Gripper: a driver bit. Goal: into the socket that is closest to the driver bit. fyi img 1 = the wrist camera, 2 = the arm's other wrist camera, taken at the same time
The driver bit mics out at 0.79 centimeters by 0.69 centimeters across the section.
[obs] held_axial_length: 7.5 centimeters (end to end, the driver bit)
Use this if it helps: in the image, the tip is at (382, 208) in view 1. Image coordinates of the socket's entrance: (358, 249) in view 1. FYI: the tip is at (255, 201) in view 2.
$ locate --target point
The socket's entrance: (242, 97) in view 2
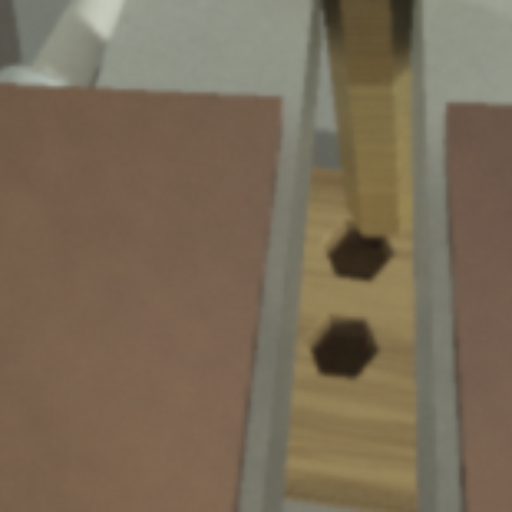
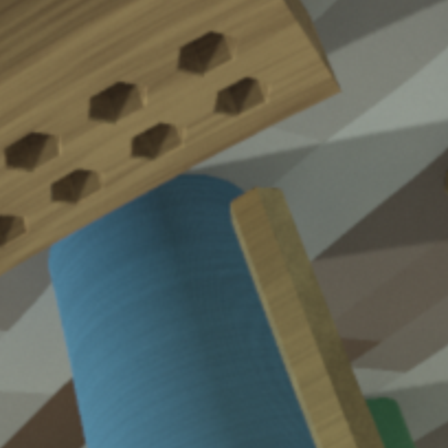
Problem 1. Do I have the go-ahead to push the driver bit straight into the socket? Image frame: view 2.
Not yet. Roll the driver bit 7.4° clockwise, as seen from its rear end. Shift the driver bit 3 mm to the right. Then guide it straight in.
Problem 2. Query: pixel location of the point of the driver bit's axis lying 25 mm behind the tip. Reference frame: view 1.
(376, 119)
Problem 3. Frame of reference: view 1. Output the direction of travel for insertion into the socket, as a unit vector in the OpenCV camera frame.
[0.00, 0.52, 0.85]
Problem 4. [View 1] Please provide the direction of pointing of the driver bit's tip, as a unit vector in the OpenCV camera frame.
[0.01, 0.52, 0.85]
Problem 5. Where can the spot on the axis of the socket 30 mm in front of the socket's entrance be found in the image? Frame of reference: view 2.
(310, 280)
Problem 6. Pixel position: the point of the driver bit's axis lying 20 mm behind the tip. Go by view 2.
(304, 331)
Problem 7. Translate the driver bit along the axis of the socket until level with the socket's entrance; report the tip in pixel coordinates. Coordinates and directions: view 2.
(221, 107)
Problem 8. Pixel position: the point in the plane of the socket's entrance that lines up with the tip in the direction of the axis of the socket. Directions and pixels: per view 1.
(383, 255)
